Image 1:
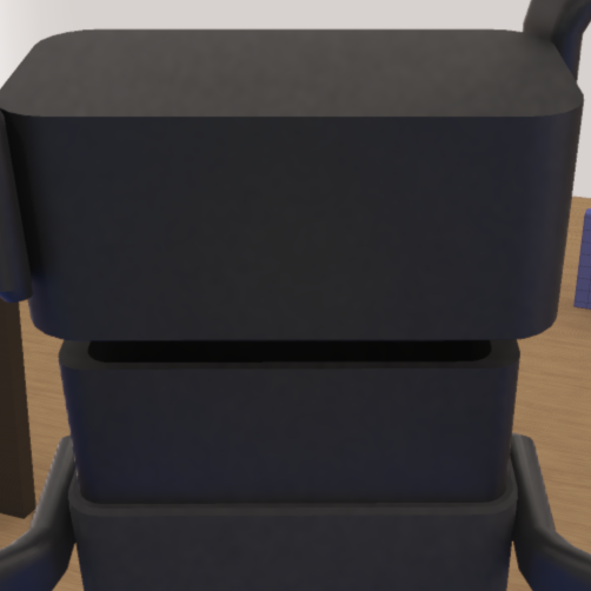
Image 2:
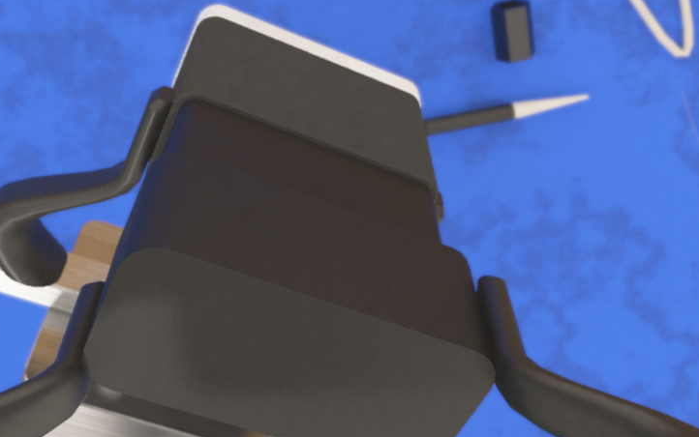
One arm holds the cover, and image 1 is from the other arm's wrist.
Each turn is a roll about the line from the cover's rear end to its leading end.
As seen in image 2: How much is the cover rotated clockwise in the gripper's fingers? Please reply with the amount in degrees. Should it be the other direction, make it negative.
25
